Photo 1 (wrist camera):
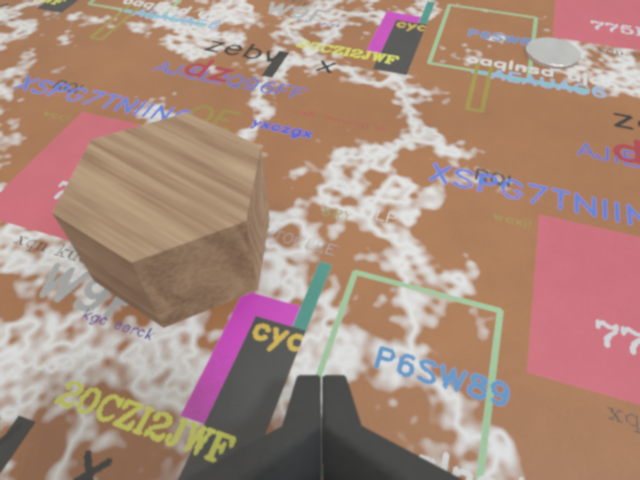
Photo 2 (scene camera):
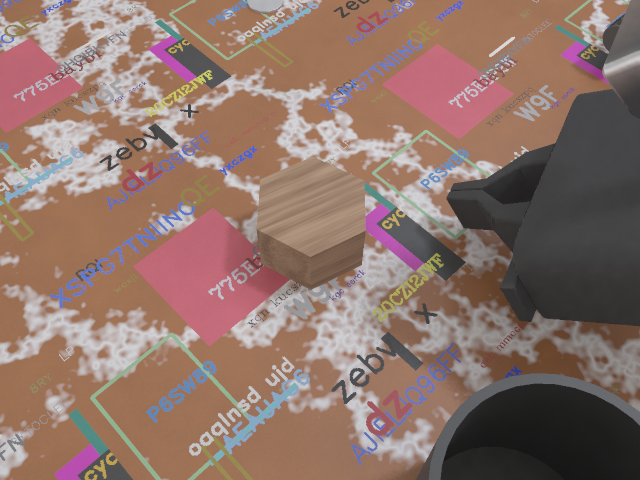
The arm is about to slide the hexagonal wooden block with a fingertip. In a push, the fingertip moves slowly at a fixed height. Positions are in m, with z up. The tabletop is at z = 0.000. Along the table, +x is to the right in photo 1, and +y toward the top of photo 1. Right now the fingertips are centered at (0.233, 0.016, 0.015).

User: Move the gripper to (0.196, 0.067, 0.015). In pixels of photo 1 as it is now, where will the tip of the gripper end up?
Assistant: (190, 242)

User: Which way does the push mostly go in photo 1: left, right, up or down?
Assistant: up

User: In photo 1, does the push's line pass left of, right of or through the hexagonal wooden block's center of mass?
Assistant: Through it

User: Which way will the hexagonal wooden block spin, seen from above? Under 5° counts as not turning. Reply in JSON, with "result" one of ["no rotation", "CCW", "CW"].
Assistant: {"result": "no rotation"}
